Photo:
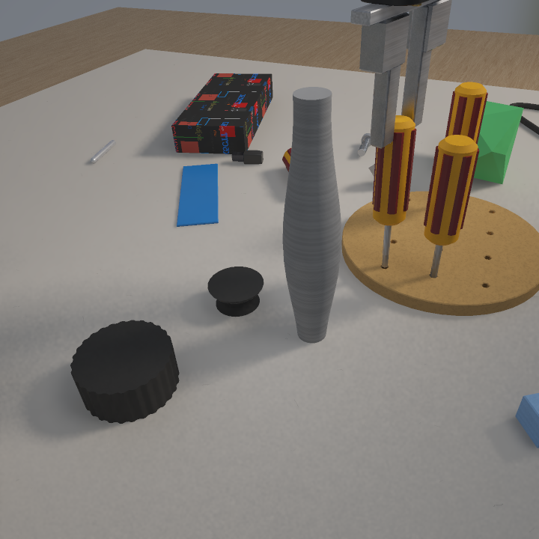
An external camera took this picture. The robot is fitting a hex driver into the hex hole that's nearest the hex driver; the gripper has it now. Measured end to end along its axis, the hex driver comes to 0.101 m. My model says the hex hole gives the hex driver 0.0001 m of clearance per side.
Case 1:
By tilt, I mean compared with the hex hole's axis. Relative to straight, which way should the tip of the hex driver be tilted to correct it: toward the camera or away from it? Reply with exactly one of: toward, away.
away

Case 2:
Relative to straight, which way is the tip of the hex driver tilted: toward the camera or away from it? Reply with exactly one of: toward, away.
toward

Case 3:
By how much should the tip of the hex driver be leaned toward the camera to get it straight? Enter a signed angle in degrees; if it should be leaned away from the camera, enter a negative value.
-5.5°
